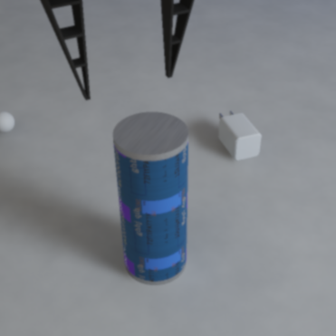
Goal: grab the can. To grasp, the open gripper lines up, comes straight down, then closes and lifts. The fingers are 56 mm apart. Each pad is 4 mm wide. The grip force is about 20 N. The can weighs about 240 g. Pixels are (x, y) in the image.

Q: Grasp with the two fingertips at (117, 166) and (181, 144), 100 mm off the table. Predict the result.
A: A finger hits the can on the way in.
